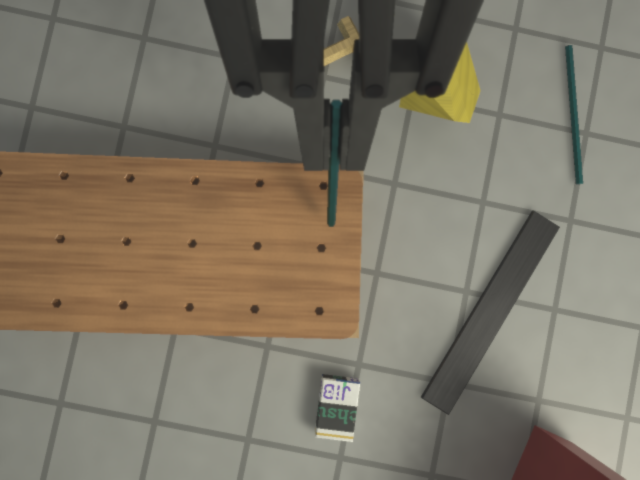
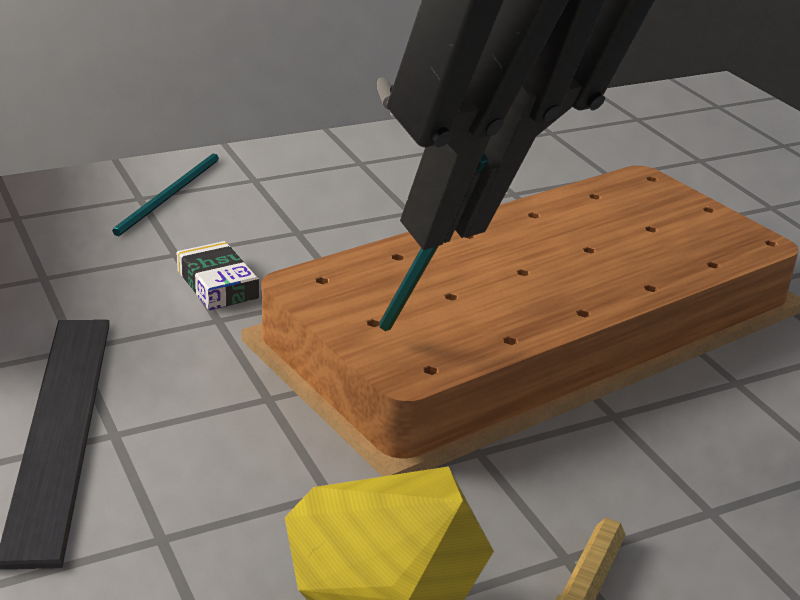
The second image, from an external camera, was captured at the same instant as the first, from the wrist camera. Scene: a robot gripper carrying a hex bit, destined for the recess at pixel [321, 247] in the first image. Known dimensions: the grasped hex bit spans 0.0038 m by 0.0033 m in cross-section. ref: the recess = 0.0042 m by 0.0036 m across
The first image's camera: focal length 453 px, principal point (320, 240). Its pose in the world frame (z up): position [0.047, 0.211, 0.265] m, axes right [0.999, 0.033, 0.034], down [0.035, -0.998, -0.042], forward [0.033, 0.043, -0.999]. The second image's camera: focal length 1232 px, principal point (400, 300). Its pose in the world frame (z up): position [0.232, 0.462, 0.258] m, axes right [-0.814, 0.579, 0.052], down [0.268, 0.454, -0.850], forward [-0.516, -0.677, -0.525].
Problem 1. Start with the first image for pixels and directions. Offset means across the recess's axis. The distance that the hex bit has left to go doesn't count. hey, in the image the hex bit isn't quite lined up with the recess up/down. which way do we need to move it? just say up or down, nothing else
down

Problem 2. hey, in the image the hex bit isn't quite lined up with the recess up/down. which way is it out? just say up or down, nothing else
up

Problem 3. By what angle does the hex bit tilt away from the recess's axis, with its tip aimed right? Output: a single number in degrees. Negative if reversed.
2

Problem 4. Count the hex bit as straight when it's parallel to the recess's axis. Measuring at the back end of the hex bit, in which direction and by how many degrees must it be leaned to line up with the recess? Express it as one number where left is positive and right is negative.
-2°

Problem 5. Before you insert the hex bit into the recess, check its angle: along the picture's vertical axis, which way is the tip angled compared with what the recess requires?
Down

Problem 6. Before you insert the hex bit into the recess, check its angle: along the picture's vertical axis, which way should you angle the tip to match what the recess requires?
Up

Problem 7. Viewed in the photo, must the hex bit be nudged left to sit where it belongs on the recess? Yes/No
Yes

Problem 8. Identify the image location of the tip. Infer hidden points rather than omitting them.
(331, 223)

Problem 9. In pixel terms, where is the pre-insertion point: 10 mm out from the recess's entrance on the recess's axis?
(322, 247)

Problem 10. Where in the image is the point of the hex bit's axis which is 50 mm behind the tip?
(334, 150)

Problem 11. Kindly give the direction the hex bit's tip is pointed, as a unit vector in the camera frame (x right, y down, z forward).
[0.00, 0.47, 0.88]

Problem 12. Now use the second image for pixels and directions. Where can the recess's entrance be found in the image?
(373, 322)

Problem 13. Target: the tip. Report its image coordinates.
(384, 326)

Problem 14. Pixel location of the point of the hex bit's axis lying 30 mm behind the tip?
(421, 262)

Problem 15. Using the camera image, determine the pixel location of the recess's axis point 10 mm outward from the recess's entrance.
(375, 293)

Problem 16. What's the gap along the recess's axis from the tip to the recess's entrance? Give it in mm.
5.9 mm

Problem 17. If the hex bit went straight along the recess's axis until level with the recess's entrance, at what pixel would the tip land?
(383, 343)

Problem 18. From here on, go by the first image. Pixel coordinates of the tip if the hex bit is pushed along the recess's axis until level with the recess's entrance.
(330, 224)
